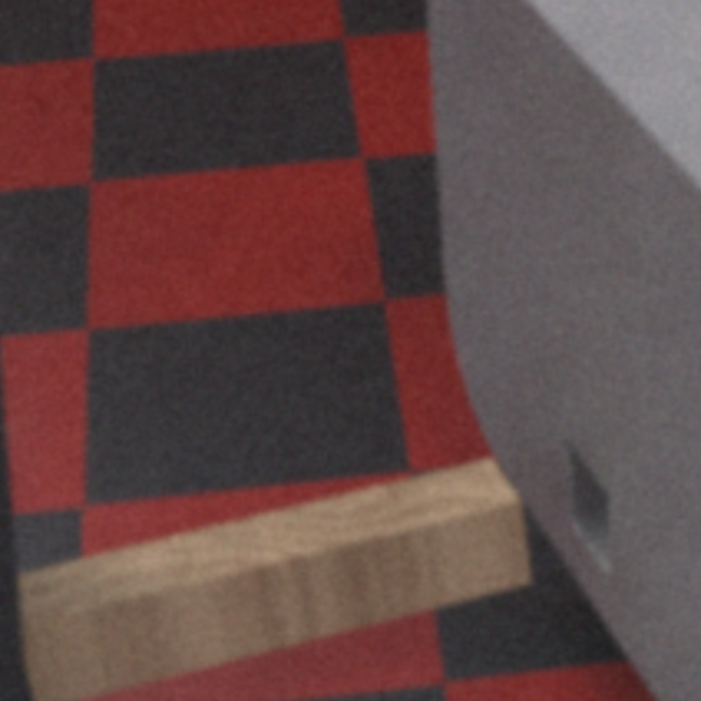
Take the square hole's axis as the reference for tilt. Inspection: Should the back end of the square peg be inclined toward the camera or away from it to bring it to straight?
The back end should be inclined 3° toward the camera.

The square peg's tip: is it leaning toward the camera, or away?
toward
